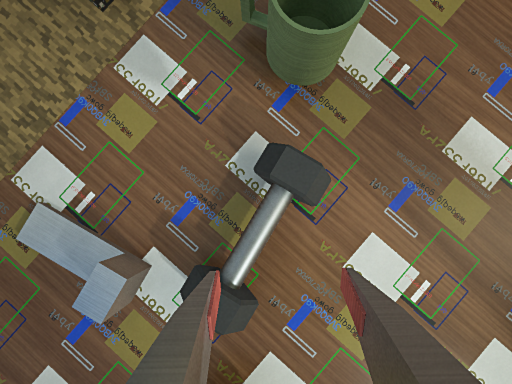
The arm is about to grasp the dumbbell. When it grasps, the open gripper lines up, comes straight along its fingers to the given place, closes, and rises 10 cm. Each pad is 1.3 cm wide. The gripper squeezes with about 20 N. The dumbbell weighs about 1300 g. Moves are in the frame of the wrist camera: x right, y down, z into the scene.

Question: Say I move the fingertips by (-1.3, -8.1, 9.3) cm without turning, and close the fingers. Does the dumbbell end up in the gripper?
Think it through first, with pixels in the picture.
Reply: Open fingertips: (218, 150) and (293, 148)
Their height above the table: 6.1 cm
Way in: a finger hits the dumbbell at (295, 156).
Answer: No.
